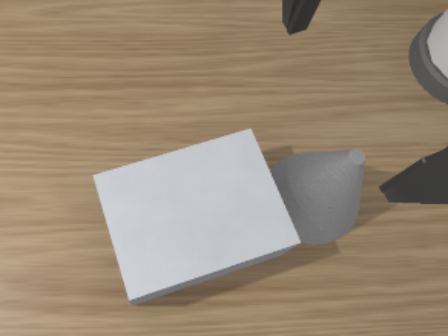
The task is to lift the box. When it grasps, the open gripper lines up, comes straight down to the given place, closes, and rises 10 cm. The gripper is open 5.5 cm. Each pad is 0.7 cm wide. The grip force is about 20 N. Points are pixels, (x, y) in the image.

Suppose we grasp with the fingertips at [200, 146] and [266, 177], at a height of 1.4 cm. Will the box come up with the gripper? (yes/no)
no
